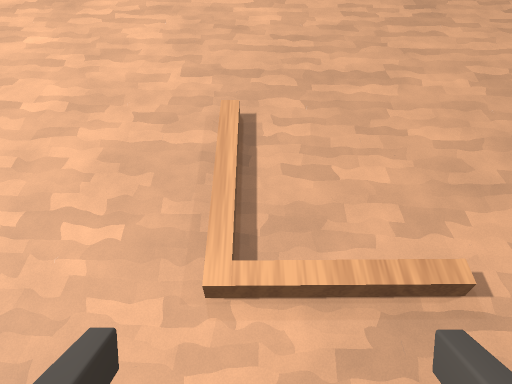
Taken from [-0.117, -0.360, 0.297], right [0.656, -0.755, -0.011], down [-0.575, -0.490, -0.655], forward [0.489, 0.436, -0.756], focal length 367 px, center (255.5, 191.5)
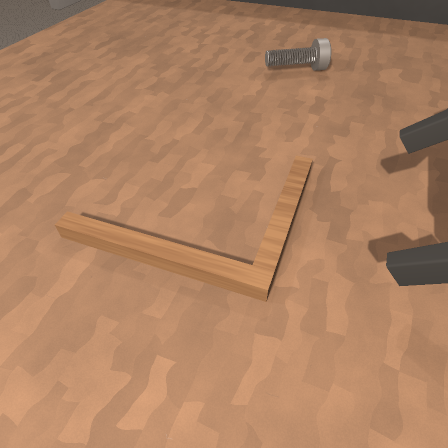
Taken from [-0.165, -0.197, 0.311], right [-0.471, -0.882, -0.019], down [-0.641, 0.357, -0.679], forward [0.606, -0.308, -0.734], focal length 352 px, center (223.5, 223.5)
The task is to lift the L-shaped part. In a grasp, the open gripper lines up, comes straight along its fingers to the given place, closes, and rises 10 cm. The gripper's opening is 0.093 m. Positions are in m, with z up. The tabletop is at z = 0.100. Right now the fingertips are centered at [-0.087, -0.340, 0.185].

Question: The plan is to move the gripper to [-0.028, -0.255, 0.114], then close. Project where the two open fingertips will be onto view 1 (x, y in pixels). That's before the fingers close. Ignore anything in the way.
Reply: [151, 219] and [300, 219]

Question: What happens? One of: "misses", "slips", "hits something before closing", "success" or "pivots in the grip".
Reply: success

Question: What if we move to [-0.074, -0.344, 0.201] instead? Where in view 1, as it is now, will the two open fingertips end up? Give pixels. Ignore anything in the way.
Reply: [152, 301] and [492, 302]

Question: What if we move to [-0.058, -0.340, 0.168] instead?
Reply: [197, 303] and [450, 304]

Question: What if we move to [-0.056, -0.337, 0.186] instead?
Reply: [188, 271] and [464, 272]
